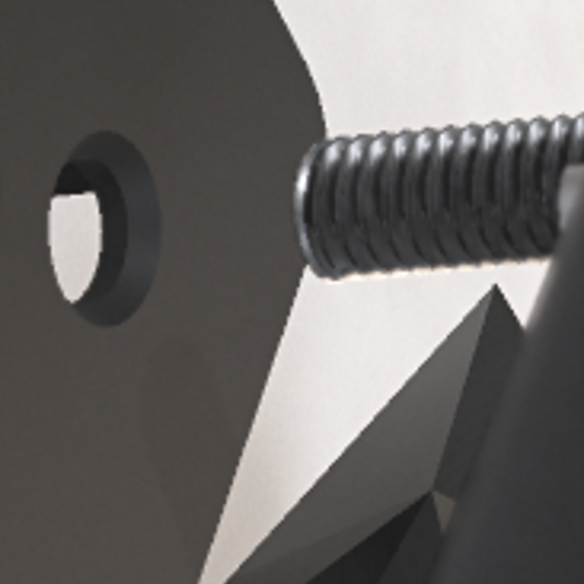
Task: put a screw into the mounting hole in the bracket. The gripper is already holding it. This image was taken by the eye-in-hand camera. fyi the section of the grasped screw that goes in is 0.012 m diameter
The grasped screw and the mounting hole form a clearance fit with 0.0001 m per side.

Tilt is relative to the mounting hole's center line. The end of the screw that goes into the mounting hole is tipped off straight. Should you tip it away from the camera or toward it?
toward
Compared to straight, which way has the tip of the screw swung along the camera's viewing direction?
Away from the camera
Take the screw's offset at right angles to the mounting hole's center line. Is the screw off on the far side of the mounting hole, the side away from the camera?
No
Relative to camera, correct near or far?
Far
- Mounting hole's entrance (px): (108, 227)
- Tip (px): (327, 209)
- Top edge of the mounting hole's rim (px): (106, 154)
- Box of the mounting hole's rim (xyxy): [64, 154, 149, 303]
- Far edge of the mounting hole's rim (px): (149, 223)
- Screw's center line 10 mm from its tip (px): (441, 199)
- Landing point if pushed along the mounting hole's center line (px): (103, 233)
